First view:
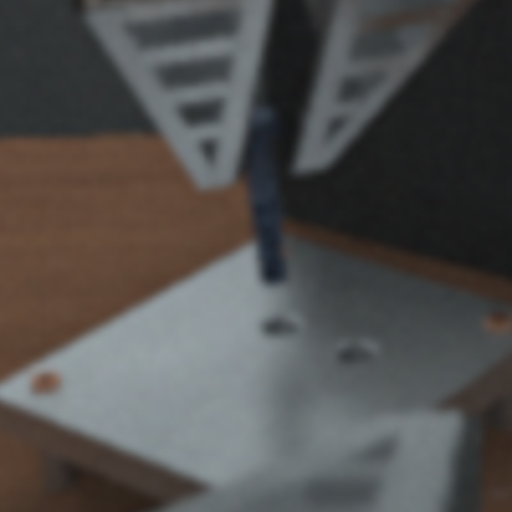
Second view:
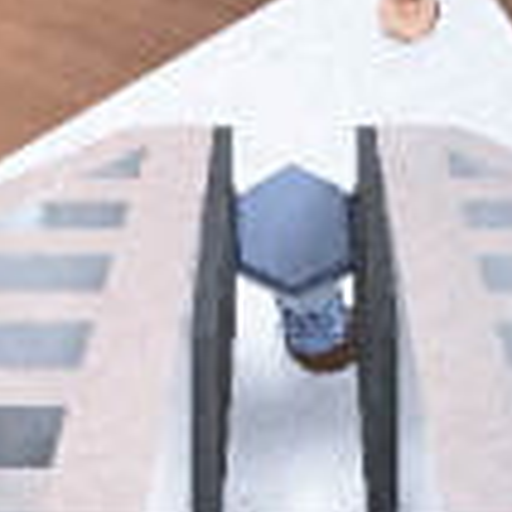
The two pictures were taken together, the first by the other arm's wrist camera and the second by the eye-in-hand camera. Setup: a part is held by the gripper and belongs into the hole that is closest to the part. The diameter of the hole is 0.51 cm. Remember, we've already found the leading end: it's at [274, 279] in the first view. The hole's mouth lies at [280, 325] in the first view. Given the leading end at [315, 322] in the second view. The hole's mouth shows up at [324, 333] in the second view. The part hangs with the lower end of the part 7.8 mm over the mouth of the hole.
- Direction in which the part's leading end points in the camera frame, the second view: [0.05, 0.35, 0.94]
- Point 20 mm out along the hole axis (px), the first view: [268, 197]
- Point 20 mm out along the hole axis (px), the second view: [321, 265]

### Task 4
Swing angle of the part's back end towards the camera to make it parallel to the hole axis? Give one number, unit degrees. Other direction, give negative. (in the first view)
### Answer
-1
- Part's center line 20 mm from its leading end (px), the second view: [298, 248]
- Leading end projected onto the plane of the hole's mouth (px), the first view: [279, 328]
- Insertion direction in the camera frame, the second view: [0.02, 0.35, 0.94]
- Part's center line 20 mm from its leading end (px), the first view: [256, 148]
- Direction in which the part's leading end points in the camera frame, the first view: [0.05, 0.88, 0.47]
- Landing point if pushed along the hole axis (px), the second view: [316, 346]

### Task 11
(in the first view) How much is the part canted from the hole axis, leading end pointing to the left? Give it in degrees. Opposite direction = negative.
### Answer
-2

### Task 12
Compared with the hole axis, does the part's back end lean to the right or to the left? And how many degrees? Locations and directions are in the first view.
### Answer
Left, 2 deg
